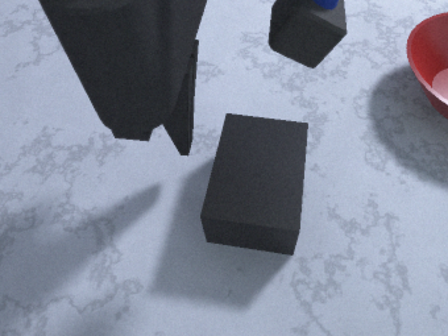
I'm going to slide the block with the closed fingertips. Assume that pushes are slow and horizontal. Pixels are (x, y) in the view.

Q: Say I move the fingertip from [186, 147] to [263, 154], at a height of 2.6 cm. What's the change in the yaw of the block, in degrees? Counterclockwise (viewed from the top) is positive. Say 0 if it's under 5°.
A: -23
